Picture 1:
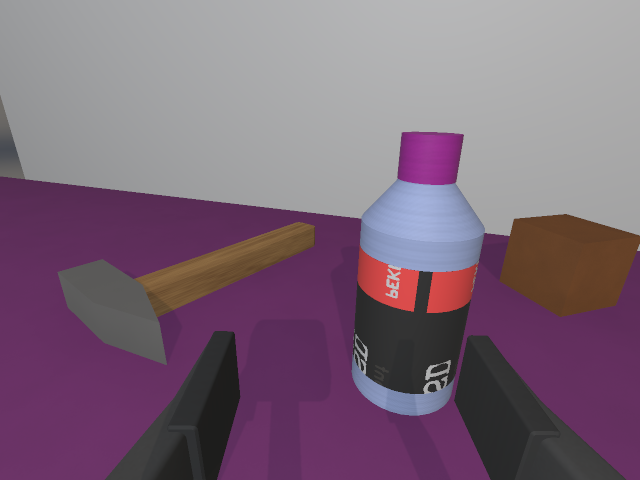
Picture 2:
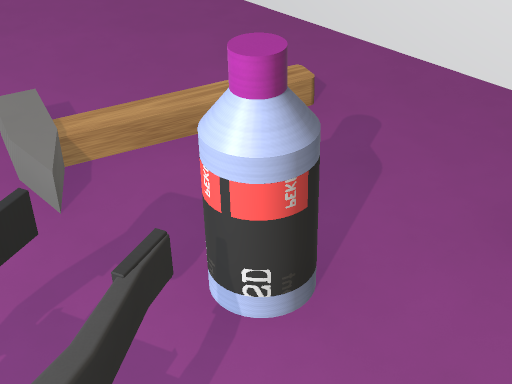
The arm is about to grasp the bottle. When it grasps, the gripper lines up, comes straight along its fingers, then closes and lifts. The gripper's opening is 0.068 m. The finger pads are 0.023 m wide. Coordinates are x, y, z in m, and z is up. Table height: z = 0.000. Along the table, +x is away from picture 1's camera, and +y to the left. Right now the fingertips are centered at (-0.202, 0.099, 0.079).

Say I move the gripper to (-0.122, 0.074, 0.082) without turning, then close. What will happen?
A finger hits the bottle on the way in.

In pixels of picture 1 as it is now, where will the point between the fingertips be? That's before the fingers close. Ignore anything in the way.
(385, 254)

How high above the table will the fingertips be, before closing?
0.082 m

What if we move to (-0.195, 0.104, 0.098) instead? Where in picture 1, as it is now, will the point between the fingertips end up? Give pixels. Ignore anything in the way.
(335, 302)

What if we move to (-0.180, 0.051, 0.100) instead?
(486, 275)
